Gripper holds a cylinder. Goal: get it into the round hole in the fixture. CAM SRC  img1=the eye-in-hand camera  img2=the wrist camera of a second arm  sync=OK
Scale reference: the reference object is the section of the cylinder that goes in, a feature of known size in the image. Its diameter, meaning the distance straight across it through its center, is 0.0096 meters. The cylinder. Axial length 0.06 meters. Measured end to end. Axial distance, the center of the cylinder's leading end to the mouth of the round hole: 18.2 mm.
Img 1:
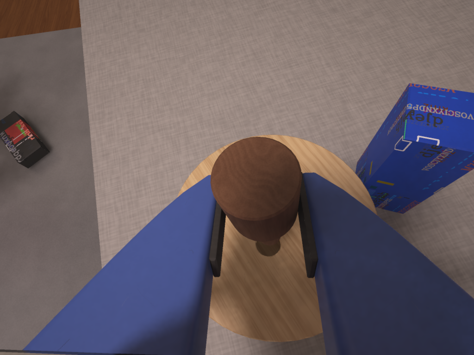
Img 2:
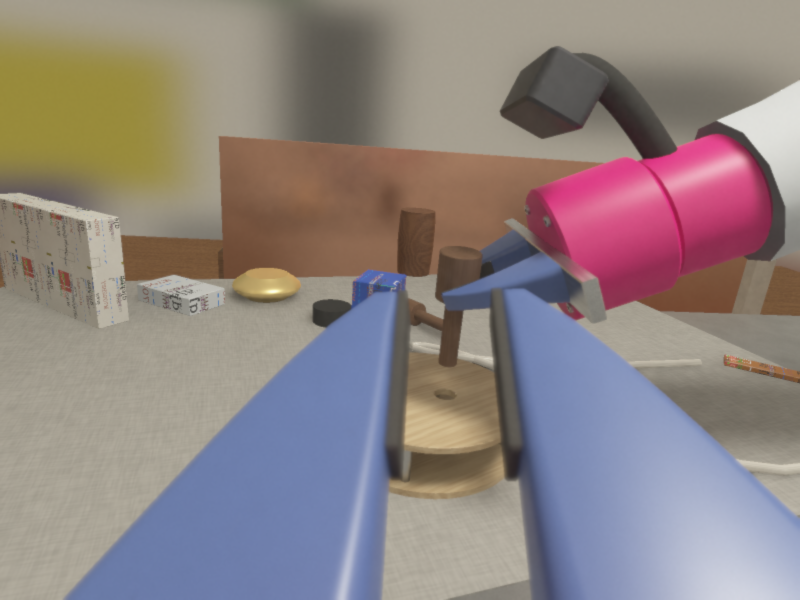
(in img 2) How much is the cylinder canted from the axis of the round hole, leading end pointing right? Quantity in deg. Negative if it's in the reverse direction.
-1
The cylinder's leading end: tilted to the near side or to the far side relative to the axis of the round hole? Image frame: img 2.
far side
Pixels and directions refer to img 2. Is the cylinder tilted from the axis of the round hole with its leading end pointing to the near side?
no
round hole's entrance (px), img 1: (268, 243)
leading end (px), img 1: (269, 233)
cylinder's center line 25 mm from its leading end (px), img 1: (265, 217)
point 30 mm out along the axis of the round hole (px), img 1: (269, 228)
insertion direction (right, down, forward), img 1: [0.10, 0.40, 0.91]
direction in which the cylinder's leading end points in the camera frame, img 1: [0.17, 0.39, 0.90]
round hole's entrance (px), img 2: (445, 394)
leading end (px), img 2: (447, 362)
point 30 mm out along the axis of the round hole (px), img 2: (451, 342)
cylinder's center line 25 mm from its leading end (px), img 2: (452, 318)
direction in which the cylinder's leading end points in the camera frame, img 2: [-0.07, 0.92, 0.38]
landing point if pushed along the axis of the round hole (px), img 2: (444, 393)
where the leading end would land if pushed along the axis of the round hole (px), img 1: (268, 242)
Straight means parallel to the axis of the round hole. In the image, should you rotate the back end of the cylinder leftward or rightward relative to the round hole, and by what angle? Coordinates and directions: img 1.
Rightward, 4°
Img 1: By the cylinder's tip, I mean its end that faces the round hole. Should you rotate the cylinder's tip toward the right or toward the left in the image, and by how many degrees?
Toward the left, 4°
